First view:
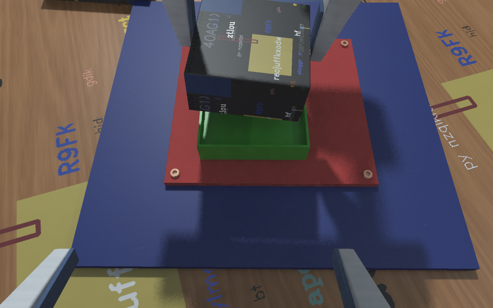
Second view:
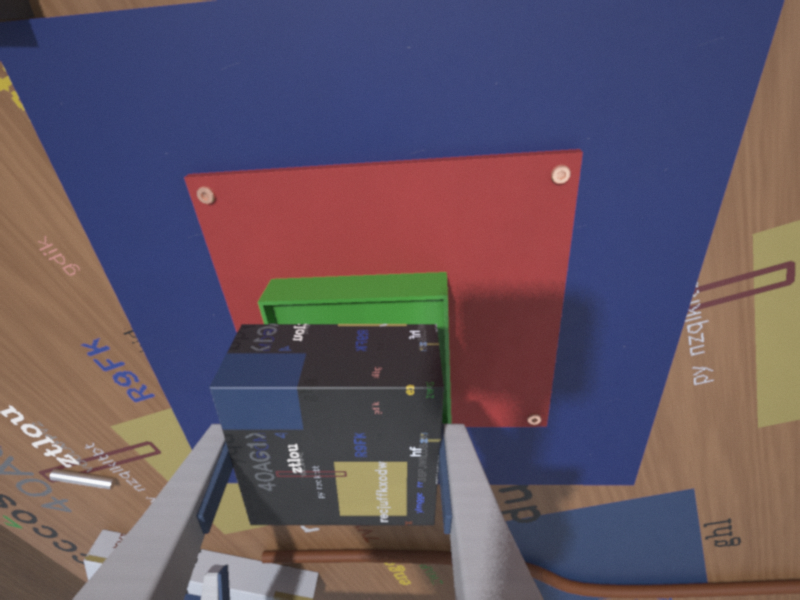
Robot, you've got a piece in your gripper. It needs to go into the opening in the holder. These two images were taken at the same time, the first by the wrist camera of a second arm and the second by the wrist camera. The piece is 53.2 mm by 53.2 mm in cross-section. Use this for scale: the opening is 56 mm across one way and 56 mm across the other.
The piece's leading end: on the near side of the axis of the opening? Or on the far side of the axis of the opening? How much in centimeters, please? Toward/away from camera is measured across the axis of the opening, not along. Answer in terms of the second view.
near side, 0.4 cm
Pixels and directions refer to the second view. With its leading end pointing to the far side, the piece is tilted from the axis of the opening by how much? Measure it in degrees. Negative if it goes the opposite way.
2
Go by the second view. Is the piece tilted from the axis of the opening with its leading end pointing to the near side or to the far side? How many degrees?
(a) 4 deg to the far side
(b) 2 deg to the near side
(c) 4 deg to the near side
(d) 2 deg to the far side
d
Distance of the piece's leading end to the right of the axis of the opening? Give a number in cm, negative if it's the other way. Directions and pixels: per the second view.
-0.4
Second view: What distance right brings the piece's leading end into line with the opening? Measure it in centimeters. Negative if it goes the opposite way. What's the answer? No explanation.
0.4
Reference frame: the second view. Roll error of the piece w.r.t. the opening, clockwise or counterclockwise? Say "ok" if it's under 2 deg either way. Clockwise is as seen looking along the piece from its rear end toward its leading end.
clockwise
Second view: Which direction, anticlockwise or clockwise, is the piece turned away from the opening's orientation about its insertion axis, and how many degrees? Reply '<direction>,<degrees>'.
clockwise,5
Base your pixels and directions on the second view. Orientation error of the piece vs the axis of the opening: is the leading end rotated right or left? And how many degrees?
left, 3 deg
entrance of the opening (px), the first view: (253, 101)
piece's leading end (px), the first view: (248, 75)
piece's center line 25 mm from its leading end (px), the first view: (252, 36)
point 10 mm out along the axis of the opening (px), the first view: (253, 89)
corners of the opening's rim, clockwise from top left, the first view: (206, 63), (300, 64), (307, 145), (199, 144)
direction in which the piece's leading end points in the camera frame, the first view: [-0.07, 0.48, 0.88]
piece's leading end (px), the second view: (345, 395)
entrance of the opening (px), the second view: (362, 371)
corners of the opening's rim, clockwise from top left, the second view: (262, 305), (443, 299), (448, 428), (298, 429)
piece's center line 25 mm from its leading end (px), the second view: (335, 463)
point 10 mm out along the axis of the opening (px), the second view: (358, 392)
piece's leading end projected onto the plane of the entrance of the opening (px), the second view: (353, 360)
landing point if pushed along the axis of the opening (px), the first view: (248, 94)
